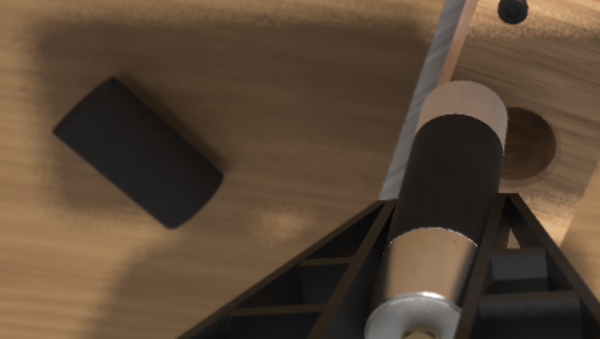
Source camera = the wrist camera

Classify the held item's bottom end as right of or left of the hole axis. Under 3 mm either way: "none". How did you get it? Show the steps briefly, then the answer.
Tip at (464, 116), hole at (511, 147)
Gap along the axis ≈ 1.7 mm
Pushed straight in, it lands at (465, 110)
Its miss has a component of 51.1 px left
Scale that way ≈ 5.92 px/mm
Offset = 51.1 / 5.92 = 8.6 mm
Final answer: left

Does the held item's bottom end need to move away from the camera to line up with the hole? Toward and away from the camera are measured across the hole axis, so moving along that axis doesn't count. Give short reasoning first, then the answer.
Tip at (464, 116), hole at (511, 147)
Gap along the axis ≈ 1.7 mm
Pushed straight in, it lands at (465, 110)
Its miss has a component of 30.1 px towards the camera
Scale that way ≈ 4.92 px/mm
Offset = 30.1 / 4.92 = 6.1 mm
Final answer: yes

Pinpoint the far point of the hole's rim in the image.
(505, 183)

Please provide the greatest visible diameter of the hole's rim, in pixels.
89 px

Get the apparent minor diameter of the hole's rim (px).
73 px

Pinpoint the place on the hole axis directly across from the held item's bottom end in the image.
(511, 153)

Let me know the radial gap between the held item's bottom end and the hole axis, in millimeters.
10.6 mm
